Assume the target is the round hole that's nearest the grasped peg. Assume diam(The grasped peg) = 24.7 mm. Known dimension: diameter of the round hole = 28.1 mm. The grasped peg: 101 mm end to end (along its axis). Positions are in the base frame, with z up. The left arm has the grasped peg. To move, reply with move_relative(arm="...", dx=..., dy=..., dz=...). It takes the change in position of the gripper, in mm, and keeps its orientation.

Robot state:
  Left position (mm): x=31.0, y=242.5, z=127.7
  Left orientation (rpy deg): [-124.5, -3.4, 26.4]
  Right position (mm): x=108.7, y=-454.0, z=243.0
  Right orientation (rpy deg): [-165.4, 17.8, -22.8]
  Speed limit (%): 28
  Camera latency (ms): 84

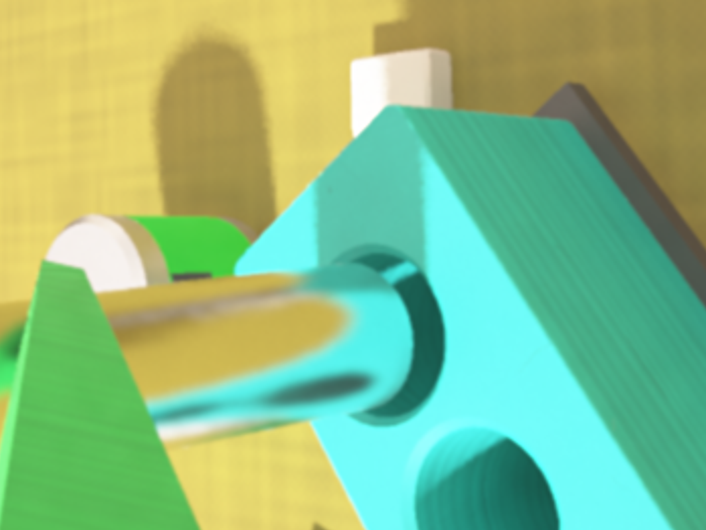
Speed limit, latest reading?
28%
